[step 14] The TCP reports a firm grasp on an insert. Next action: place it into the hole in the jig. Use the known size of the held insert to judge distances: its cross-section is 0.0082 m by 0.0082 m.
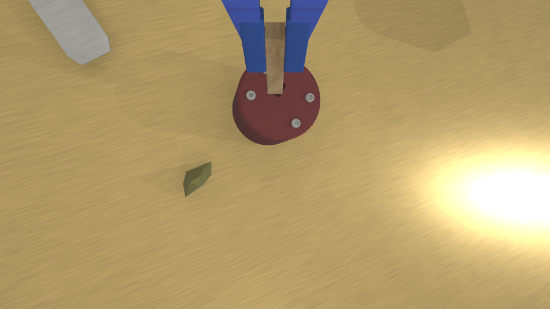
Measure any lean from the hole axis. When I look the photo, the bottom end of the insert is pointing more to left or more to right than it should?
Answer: right

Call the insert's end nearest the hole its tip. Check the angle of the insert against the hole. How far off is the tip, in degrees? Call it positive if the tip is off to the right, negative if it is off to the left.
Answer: +13°

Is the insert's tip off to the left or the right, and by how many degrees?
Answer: The right, 13°

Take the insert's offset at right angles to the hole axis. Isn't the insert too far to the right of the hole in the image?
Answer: No

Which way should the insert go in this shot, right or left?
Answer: It should go right.

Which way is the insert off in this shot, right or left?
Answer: It's off to the left.

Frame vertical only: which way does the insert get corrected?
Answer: Toward the top

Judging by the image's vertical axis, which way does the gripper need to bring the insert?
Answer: Up

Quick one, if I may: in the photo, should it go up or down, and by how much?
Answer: Up, 3 mm

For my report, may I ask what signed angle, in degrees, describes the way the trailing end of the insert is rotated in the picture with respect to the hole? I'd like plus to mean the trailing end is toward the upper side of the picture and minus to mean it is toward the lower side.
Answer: +14°

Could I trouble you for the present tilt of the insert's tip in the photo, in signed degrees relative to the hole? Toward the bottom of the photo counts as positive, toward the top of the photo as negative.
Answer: +14°

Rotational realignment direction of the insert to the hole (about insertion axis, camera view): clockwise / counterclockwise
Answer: clockwise

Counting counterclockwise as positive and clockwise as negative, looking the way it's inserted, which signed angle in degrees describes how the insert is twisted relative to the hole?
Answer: 28°
